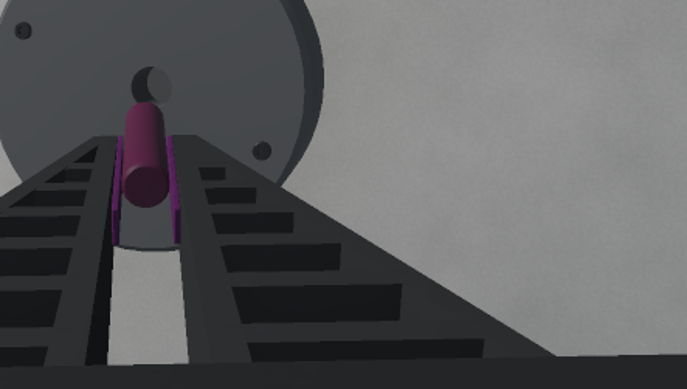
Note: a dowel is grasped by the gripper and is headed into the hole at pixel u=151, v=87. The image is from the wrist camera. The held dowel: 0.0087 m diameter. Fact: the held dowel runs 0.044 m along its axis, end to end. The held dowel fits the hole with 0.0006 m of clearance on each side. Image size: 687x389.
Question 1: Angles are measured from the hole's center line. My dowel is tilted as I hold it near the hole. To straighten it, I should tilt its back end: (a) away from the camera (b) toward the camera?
a
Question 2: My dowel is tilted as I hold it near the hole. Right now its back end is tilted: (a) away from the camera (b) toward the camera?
b
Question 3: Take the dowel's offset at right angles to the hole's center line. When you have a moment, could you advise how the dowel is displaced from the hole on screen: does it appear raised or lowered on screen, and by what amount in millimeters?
Lowered, 6.4 mm
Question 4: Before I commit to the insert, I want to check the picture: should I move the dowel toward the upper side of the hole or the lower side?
Move it toward the upper side in the picture.
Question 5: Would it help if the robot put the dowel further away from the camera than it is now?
No
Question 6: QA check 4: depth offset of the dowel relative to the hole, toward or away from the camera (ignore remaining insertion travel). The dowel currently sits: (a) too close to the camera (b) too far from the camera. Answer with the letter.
b
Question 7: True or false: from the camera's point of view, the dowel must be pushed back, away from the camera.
False
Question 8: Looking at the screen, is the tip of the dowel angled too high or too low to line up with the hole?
Too high
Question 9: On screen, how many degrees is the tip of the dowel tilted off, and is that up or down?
14°, up
